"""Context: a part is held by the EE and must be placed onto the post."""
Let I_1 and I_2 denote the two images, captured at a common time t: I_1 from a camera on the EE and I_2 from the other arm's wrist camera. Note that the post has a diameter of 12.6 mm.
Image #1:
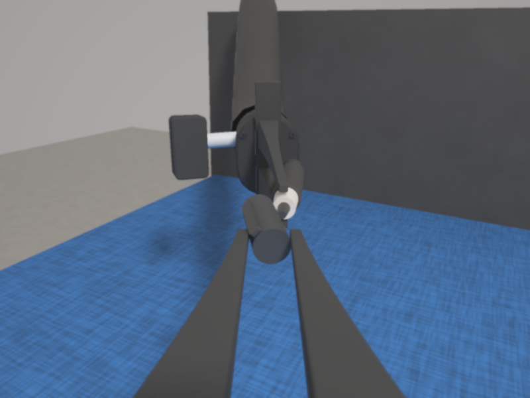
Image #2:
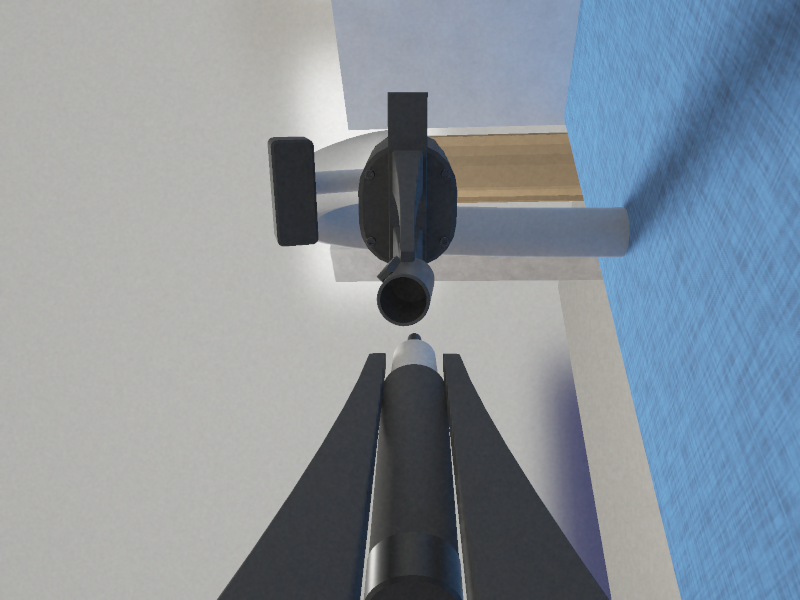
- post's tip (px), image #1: [282, 215]
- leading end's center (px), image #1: [258, 209]
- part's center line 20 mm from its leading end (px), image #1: [264, 227]
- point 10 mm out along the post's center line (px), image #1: [280, 222]
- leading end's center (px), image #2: [403, 300]
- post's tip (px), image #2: [414, 338]
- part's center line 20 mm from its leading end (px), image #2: [408, 288]
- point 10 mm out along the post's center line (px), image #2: [414, 322]
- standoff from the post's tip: 2 mm
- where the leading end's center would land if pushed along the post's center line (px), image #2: [403, 303]
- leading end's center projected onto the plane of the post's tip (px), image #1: [258, 207]
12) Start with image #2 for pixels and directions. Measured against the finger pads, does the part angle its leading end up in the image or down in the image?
up
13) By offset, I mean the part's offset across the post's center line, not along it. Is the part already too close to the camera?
Yes
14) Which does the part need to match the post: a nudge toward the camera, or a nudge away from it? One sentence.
It needs a nudge away from the camera.
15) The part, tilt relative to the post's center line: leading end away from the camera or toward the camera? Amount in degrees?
16 degrees toward
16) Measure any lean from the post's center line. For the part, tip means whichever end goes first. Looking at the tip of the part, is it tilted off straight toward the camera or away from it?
Toward
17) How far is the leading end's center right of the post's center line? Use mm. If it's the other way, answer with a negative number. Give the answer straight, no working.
-3
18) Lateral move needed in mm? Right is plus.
3 mm
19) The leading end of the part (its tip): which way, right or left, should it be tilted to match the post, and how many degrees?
Right, 4°
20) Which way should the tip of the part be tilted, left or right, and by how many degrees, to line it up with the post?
Right, 4 degrees
